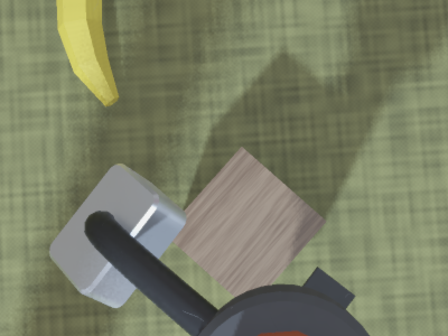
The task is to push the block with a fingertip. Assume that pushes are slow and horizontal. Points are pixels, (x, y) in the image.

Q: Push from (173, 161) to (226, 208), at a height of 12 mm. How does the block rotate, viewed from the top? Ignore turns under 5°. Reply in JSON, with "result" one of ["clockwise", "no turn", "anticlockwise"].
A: {"result": "no turn"}
